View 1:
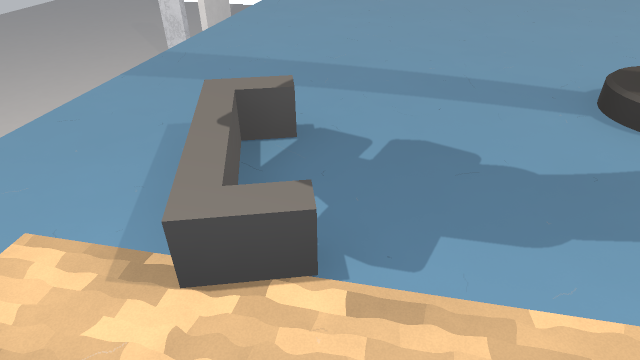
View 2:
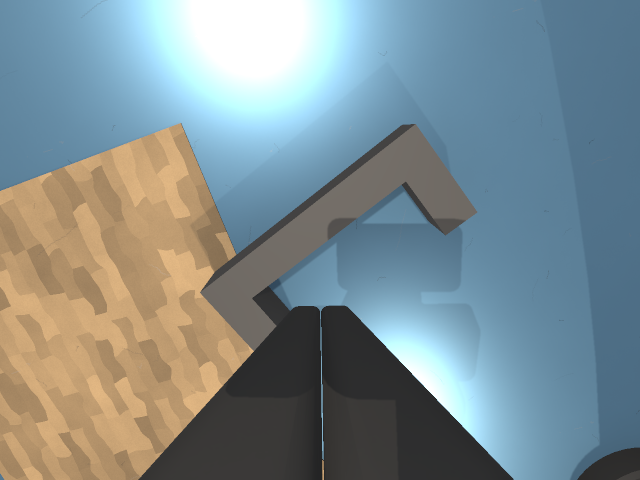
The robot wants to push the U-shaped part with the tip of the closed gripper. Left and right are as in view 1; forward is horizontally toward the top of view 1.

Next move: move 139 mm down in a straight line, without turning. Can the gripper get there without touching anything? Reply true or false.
false
